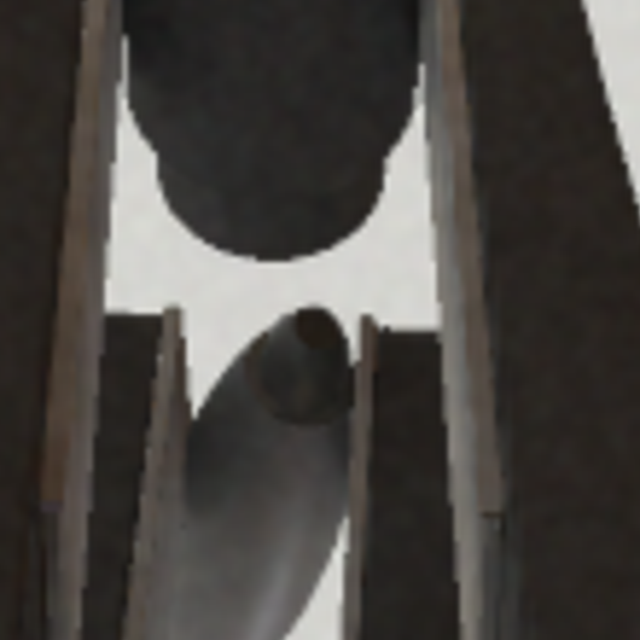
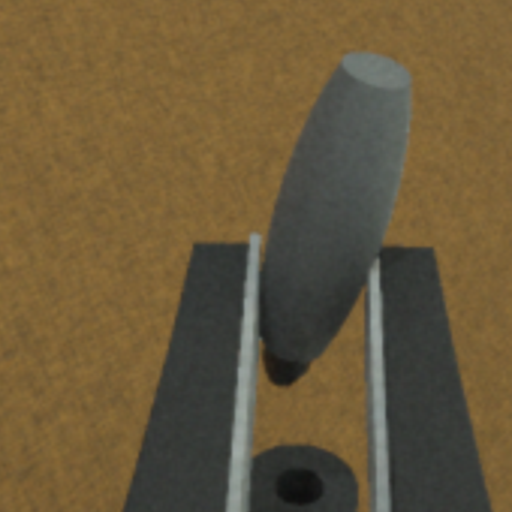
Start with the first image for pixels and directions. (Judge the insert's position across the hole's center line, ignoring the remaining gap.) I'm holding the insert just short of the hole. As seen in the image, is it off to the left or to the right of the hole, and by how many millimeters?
To the right, 2.6 mm
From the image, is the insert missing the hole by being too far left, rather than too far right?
No
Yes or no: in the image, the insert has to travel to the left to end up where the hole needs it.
Yes
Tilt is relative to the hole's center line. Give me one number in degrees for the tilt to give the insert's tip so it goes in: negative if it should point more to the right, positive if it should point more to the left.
+11.2°
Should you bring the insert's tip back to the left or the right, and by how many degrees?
The left, 11.2°
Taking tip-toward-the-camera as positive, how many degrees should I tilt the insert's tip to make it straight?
-2.1 degrees
